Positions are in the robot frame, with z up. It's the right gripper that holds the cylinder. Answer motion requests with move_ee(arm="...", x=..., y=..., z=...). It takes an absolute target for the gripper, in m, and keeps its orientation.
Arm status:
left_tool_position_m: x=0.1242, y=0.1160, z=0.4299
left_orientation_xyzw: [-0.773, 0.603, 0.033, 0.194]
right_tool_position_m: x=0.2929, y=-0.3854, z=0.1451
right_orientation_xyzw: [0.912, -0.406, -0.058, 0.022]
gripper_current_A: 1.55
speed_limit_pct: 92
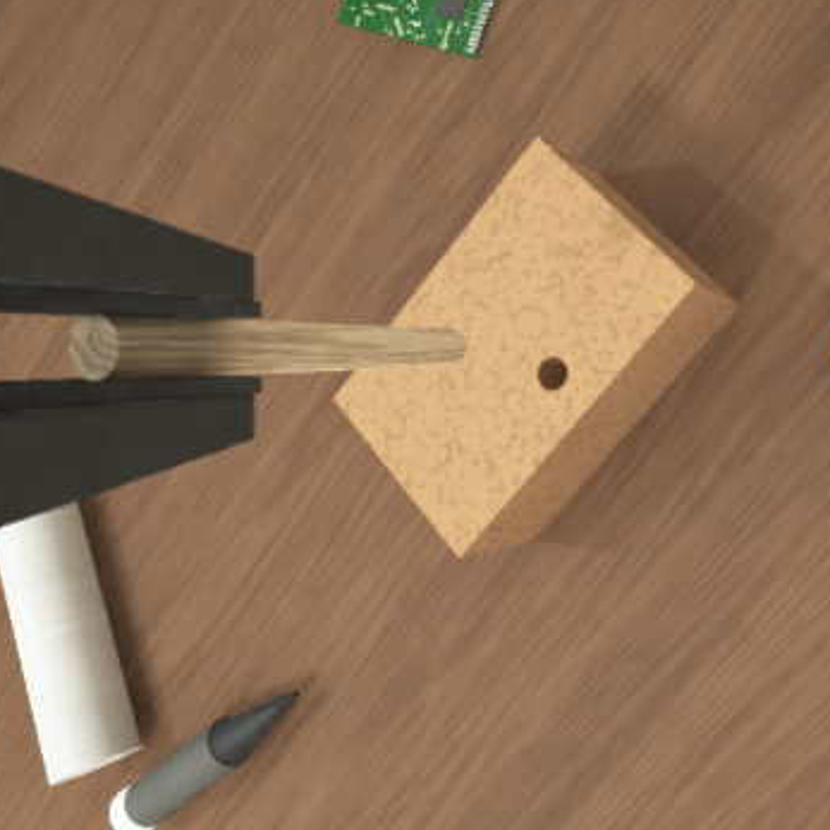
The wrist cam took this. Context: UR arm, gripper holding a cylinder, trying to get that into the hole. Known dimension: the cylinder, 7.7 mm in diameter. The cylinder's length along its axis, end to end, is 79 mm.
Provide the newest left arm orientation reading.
[-0.773, 0.603, 0.033, 0.194]
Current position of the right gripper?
x=0.2929, y=-0.3854, z=0.1451
